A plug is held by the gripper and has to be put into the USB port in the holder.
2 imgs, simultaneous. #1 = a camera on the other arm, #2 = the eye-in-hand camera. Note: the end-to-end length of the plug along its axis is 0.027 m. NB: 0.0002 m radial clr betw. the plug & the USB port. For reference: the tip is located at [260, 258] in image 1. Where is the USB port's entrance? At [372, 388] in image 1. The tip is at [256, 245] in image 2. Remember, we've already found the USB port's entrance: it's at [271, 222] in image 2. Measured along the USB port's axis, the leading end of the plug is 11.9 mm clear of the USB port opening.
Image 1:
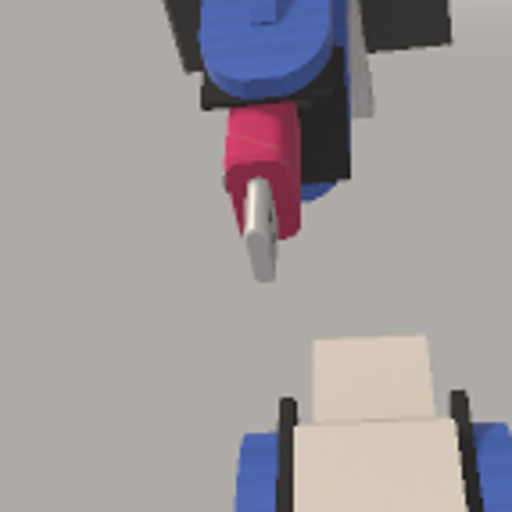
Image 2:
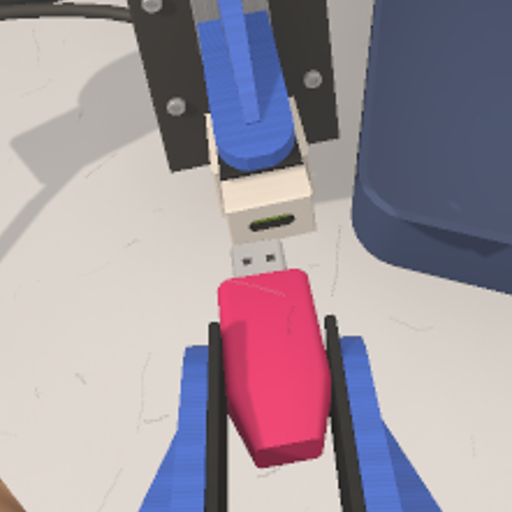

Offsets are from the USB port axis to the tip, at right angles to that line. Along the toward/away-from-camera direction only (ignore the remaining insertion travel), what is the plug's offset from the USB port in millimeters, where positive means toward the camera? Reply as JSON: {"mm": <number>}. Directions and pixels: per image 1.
{"mm": 2.7}
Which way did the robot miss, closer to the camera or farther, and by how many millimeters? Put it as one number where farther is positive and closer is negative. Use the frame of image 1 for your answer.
-2.7 mm
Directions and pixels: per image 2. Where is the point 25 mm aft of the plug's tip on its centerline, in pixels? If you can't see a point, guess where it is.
[285, 430]
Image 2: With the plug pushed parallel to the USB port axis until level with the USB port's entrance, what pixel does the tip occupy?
[246, 184]
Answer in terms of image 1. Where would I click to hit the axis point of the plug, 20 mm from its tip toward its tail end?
[266, 113]
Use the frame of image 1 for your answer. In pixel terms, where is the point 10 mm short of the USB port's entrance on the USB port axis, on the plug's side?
[367, 291]
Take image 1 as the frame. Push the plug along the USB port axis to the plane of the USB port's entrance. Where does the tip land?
[254, 371]
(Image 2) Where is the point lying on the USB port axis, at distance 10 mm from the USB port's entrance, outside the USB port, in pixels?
[282, 274]
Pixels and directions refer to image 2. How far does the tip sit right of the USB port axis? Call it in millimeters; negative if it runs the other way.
-3.3
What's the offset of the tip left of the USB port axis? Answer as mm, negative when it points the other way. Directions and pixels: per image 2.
3.3
